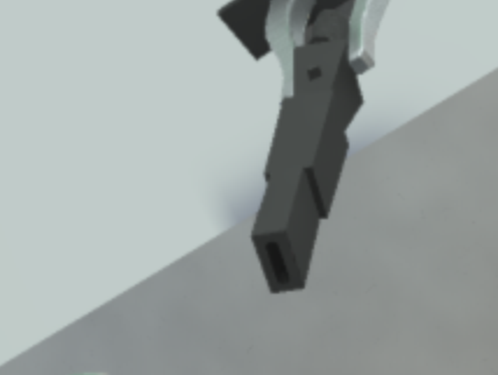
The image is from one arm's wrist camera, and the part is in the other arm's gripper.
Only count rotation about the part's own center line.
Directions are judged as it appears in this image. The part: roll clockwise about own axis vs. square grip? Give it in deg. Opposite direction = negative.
23
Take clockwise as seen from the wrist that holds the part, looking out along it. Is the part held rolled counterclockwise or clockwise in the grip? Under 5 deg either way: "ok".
Counterclockwise
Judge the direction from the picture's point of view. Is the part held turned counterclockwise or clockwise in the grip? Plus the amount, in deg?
Clockwise, 23 deg
